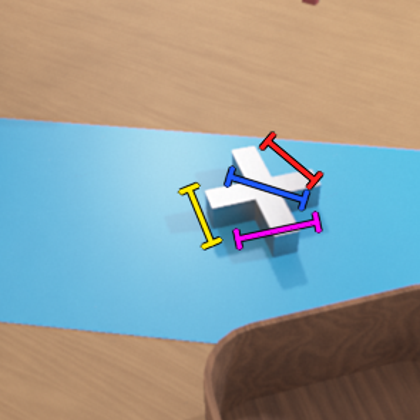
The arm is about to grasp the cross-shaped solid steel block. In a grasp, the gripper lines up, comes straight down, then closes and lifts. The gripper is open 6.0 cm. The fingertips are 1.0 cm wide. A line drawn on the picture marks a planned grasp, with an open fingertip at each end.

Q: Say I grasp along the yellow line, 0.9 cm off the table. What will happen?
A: The fingers miss it, and close on air.
